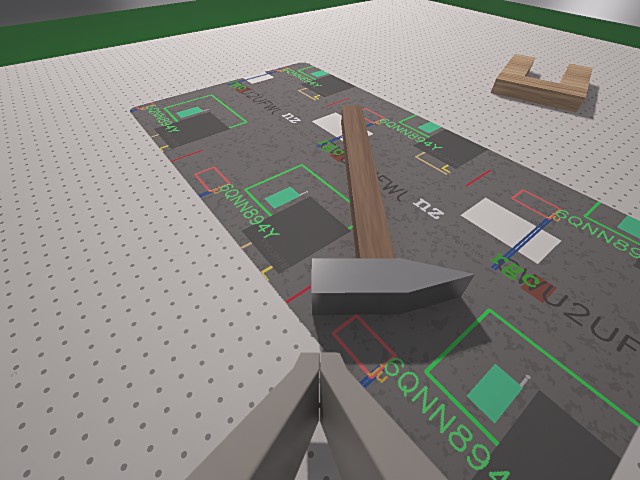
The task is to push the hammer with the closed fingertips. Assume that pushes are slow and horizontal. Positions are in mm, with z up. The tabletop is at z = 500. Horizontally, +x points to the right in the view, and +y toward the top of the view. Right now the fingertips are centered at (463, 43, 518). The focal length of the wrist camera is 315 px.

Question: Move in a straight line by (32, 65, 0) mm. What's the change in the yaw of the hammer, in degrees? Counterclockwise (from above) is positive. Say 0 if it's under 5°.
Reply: 0

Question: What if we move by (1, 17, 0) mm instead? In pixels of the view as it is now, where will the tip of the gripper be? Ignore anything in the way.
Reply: (321, 340)
